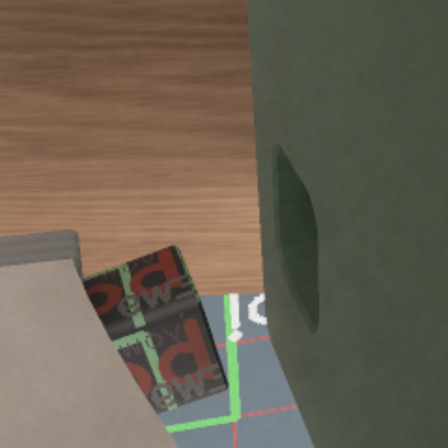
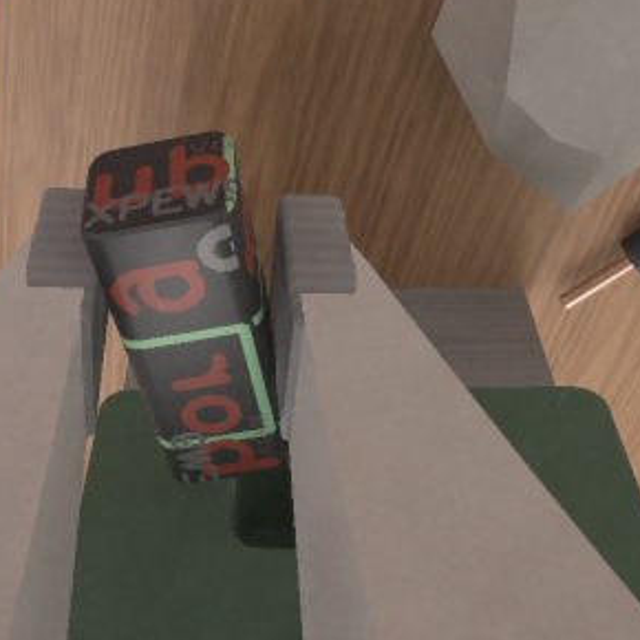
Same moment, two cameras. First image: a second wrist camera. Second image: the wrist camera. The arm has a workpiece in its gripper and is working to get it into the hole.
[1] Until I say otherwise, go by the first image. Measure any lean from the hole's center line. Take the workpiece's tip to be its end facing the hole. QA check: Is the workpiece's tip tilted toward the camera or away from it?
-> The tip is tilted 3° toward the camera.

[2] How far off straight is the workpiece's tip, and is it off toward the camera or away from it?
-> 3°, toward the camera

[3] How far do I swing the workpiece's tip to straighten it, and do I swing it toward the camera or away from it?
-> 3°, away from the camera

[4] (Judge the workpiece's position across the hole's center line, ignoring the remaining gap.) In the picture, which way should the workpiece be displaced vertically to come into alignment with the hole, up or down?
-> Up

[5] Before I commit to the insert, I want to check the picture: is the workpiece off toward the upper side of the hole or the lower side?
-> It's off toward the lower side in the picture.

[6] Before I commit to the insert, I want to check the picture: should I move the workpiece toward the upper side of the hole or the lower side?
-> Move it toward the upper side in the picture.

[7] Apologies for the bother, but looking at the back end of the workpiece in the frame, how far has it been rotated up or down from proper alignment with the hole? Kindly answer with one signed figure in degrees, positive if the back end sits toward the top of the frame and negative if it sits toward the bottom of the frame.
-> -9°

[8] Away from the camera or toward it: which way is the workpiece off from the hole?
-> away
